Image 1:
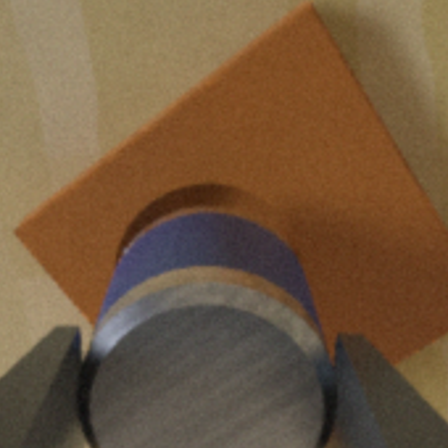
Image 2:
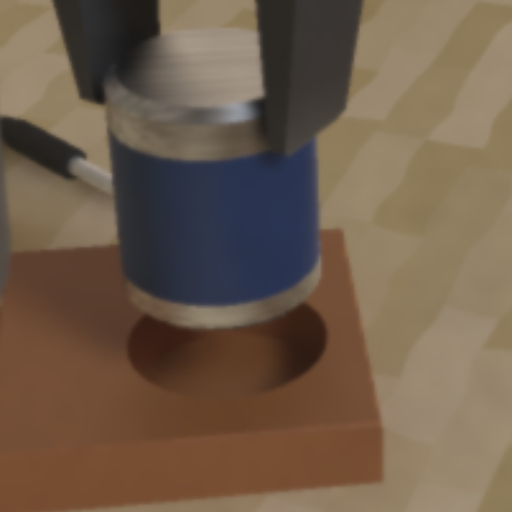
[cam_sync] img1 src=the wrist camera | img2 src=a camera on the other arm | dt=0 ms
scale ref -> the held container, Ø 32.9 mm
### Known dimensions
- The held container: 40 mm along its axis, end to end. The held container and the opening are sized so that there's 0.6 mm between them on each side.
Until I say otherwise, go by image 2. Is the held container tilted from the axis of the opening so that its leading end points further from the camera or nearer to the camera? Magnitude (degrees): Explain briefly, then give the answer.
If it were straight, the held container would be seen about 58° from end-on
It's seen about 58° from end-on
Its rear end leans 58 - 58 = 0°
So: 0°

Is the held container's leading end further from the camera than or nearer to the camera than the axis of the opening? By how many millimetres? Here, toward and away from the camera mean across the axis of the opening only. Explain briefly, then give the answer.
Image 2: leading end at (222, 282), opening at (227, 339)
Image 1: leading end at (209, 300), opening at (208, 278)
Let g be the gap along the axis, d the offset away from image 2's camera, and s the offset to the right in image 2
s ≈ -0.2 mm
In image 2 it looks 9.4 mm out along the axis: 0.83 g + 0.56 d = 9.4
In image 1 it looks 0.2 mm across the axis (right is positive): 0.59 d - 0.8 s = 0.2
Solving: g = 11.3 mm, d = 0.1 mm
So: 0.1 mm further

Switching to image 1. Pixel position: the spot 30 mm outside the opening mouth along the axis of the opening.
(207, 345)

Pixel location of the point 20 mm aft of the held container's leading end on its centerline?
(208, 348)

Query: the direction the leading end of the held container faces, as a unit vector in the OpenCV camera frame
[0.02, -0.46, 0.89]

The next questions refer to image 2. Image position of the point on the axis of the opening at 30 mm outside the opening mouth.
(217, 185)

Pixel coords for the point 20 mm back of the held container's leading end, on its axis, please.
(216, 177)

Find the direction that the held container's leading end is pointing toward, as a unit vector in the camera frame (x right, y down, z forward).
[0.00, 0.87, 0.48]

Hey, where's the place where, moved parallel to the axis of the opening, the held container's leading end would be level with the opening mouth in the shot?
(226, 338)

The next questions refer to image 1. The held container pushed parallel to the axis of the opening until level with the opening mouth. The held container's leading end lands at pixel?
(209, 278)
